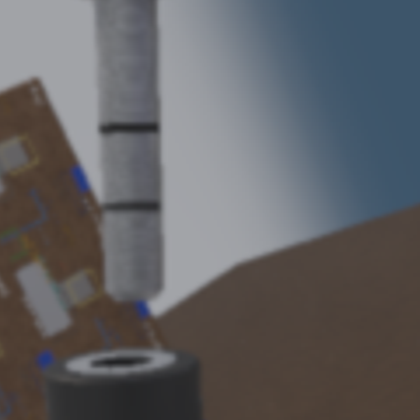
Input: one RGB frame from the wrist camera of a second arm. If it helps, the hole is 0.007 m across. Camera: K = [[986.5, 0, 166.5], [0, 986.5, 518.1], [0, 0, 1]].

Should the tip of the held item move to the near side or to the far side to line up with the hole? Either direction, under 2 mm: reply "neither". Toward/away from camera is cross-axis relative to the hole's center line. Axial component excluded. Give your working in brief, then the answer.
Leading end at (135, 299), hole at (121, 362)
Gap along the axis ≈ 5.9 mm
Pushed straight in, it lands at (139, 354)
Its miss has a component of 6.7 px to the far side
Scale that way ≈ 1.7 px/mm
Offset = 6.7 / 1.7 = 3.9 mm
Final answer: Near side
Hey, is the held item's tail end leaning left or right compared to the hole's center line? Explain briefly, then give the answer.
Leading end at (135, 299)
20 mm back along its center line: (128, 98)
If it were straight, that would be at (121, 98)
The difference has a component of 7.3 px right
At about 9.89 px/mm, that's 7.3 / 9.89 = 0.7 mm
Its tail end leans asin(0.7 / 20) = 2° that way, so its leading end points left
Final answer: Right
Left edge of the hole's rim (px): (88, 364)
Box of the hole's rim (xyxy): [88, 355, 153, 368]
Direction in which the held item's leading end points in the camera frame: [0.03, 0.95, 0.30]
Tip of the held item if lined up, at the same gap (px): (116, 305)
